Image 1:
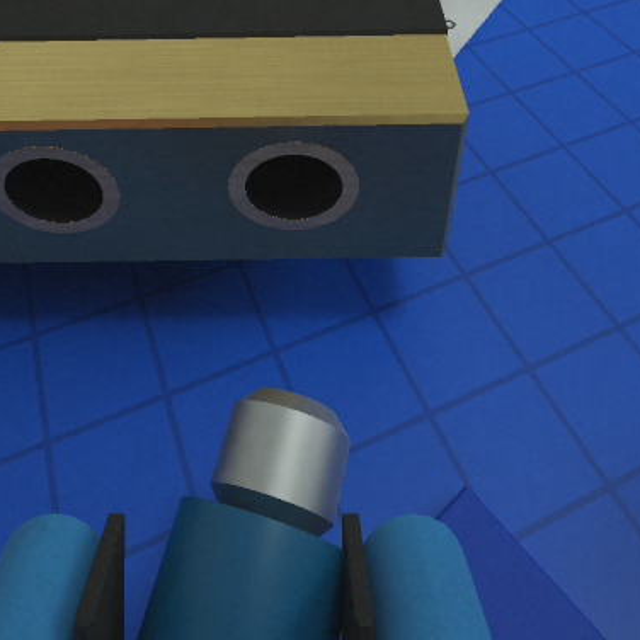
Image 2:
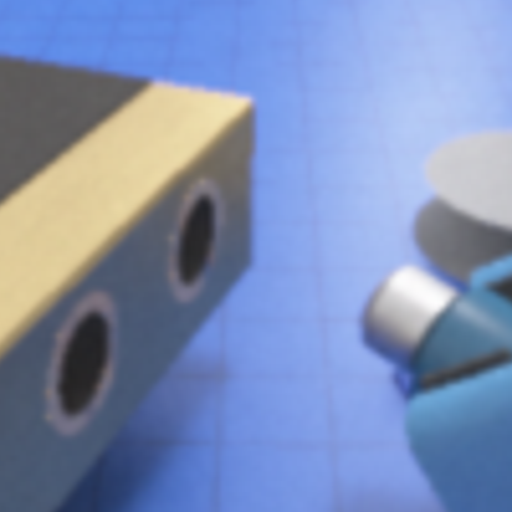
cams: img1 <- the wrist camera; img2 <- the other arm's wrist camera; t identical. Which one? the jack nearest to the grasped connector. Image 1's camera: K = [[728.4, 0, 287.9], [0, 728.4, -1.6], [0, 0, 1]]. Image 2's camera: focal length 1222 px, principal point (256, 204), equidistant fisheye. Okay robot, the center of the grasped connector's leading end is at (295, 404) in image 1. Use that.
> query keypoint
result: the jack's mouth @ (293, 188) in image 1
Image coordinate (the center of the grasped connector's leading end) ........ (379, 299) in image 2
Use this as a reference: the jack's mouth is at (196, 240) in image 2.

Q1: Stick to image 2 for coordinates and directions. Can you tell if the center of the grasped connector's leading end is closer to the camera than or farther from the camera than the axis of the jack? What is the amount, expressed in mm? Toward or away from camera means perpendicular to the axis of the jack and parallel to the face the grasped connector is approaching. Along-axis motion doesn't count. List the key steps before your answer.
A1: Image 2: tip at (379, 299), jack at (196, 240)
Image 1: tip at (295, 404), jack at (293, 188)
Let g be the gap along the axis, d the offset away from image 2's camera, and s the offset downward in image 2
s ≈ 3.2 mm
In image 2 it looks 31.8 mm out along the axis: 0.93 g + 0.36 d = 31.8
In image 1 it looks -0.1 mm across the axis (right is positive): 0.85 d - 0.53 s = -0.1
Solving: g = 33.5 mm, d = 1.9 mm
Answer: 1.9 mm farther
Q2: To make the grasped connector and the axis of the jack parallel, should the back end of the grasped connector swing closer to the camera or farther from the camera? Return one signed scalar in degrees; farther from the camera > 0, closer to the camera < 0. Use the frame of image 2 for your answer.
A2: 7
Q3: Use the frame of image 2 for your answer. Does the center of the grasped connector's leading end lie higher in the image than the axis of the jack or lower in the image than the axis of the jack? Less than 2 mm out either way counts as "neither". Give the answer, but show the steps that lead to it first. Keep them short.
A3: Tip at (379, 299), jack at (196, 240)
Gap along the axis ≈ 33.3 mm
Pushed straight in, it lands at (196, 259)
Its miss has a component of 18.4 px down in the image
Scale that way ≈ 5.74 px/mm
Offset = 18.4 / 5.74 = 3.2 mm
Answer: Lower
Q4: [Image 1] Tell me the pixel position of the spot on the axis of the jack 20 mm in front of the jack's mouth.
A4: (295, 296)
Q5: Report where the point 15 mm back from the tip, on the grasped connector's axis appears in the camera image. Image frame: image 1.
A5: (263, 538)
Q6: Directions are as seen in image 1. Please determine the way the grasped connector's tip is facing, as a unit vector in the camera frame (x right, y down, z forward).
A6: [0.27, -0.72, 0.64]
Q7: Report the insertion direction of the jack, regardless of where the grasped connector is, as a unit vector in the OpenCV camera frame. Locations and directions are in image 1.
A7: [0.00, -0.58, 0.82]
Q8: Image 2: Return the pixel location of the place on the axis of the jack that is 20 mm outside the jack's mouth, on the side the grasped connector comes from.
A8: (305, 264)
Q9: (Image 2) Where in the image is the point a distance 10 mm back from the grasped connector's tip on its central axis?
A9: (428, 330)
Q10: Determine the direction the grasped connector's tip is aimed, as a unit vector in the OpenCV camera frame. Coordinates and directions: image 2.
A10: [-0.76, -0.48, 0.43]
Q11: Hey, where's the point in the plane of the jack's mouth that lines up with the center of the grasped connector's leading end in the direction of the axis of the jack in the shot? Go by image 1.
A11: (293, 202)
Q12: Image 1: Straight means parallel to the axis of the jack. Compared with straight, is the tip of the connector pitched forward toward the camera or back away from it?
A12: The tip is pitched forward toward the camera.
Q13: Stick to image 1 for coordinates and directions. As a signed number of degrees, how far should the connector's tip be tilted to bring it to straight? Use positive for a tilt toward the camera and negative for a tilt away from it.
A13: -13°
